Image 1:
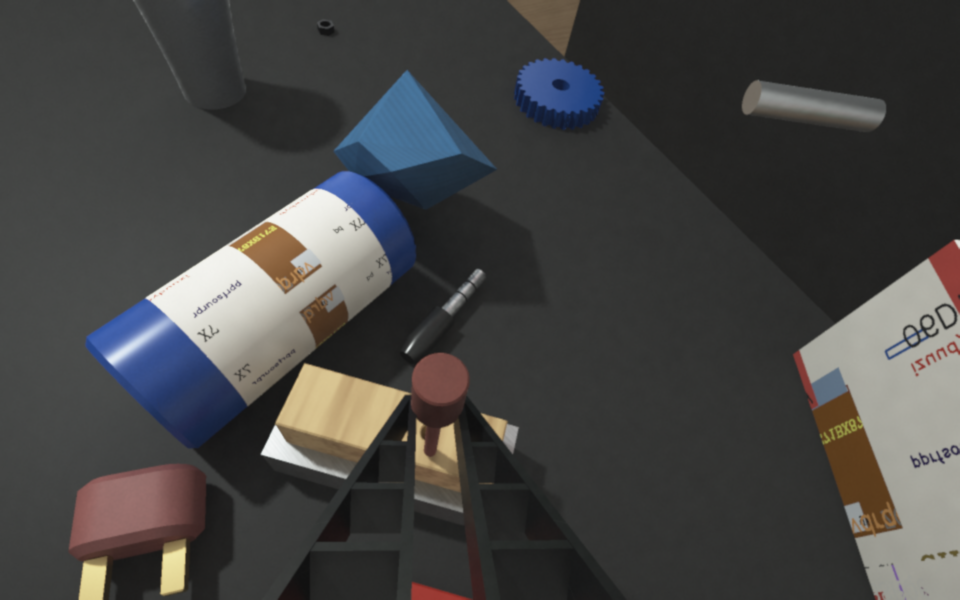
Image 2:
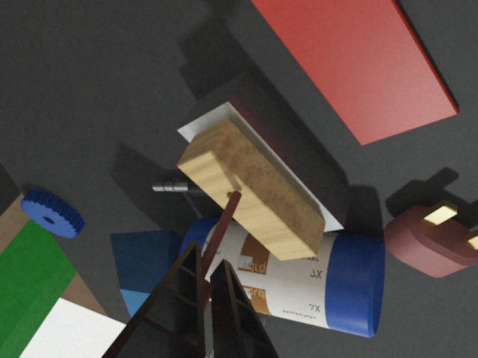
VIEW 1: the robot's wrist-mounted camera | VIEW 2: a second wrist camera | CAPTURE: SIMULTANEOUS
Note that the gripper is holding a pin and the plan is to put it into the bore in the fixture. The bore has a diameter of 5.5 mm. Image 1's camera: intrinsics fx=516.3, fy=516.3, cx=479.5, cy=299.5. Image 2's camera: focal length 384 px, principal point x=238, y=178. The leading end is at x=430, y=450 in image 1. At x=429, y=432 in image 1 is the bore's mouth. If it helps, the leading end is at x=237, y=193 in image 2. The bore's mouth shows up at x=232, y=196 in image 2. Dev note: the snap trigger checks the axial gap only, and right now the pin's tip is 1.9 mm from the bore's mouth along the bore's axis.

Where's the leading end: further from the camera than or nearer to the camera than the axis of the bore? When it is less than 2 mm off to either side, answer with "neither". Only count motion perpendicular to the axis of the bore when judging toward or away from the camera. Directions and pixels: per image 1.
Nearer
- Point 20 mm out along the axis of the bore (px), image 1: x=432, y=409
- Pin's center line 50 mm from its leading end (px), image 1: x=440, y=385
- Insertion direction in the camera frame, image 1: [-0.12, 0.54, 0.84]
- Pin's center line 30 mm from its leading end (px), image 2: x=207, y=258
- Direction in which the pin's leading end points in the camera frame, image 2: [0.35, -0.73, 0.59]
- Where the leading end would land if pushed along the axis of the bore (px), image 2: x=238, y=190
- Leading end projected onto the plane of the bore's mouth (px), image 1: x=429, y=452

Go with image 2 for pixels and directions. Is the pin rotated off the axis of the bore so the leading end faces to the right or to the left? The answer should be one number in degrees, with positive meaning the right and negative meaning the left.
0
